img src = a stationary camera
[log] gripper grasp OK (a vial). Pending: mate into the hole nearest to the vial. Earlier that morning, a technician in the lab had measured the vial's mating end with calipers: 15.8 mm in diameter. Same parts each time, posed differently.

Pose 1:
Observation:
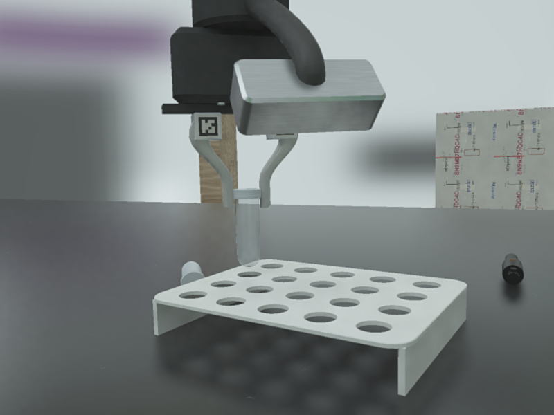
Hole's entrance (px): x=249, y=274

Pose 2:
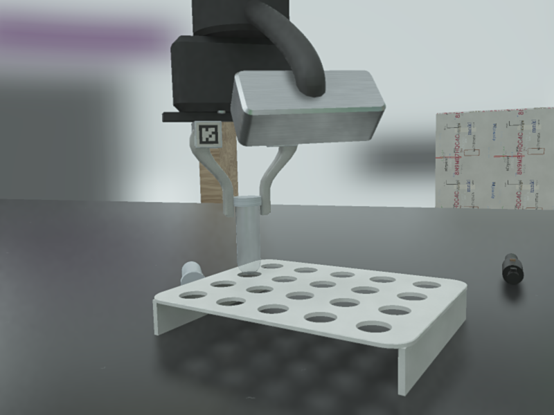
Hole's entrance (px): x=249, y=274
